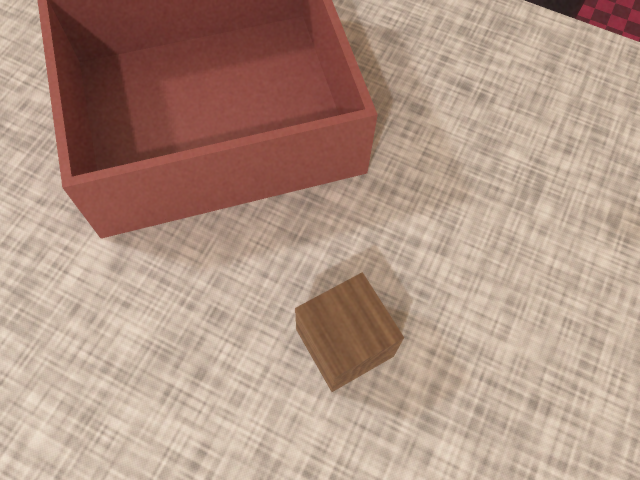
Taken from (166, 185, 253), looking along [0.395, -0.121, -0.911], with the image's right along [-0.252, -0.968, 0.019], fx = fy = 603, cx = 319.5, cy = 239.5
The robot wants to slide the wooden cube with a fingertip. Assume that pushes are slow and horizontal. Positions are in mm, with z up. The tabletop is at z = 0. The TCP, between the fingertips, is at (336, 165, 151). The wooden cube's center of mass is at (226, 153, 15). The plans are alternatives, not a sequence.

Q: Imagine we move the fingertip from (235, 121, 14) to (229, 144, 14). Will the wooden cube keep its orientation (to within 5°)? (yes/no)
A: yes

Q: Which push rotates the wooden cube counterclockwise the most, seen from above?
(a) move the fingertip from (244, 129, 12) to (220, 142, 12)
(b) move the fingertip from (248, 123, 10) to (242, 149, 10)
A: (b)

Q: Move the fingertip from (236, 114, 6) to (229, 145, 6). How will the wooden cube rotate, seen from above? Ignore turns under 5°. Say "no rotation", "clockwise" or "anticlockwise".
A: no rotation

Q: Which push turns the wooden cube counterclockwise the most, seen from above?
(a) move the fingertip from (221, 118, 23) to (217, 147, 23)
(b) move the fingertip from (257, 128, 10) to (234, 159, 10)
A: (b)
